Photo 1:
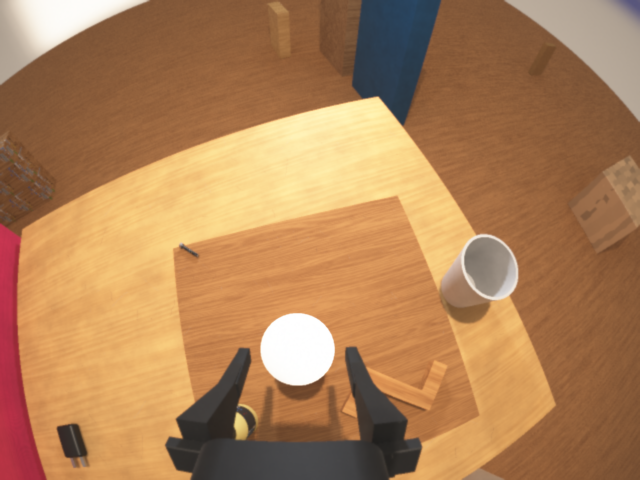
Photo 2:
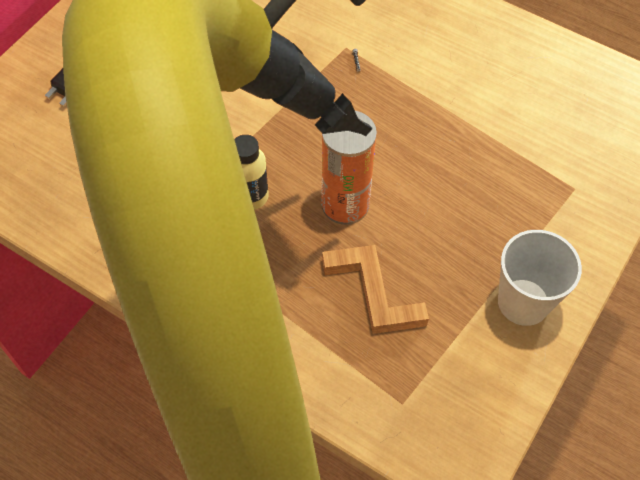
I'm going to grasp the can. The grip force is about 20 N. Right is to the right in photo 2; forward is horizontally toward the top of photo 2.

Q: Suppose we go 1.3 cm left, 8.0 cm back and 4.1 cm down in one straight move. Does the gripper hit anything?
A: No
